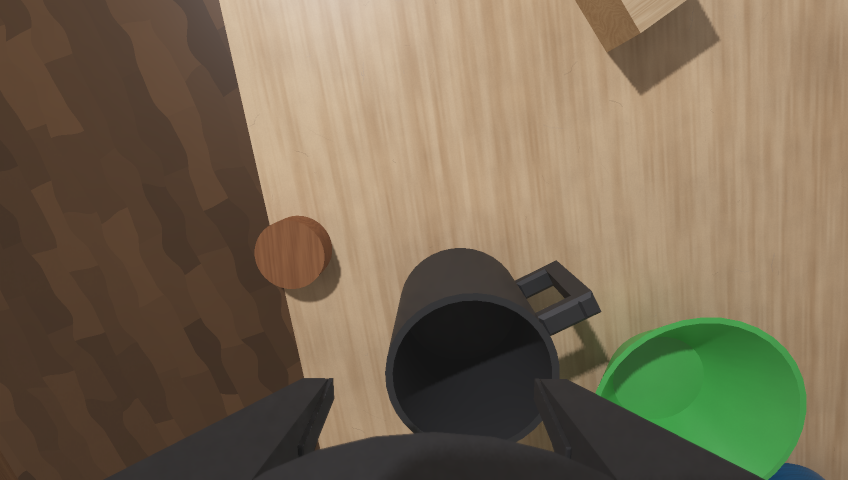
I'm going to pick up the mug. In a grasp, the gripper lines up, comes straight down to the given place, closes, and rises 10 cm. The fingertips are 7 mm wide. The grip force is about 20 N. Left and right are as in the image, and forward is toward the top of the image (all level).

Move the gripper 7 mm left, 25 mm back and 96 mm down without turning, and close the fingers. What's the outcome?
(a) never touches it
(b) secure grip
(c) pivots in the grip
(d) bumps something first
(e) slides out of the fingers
b
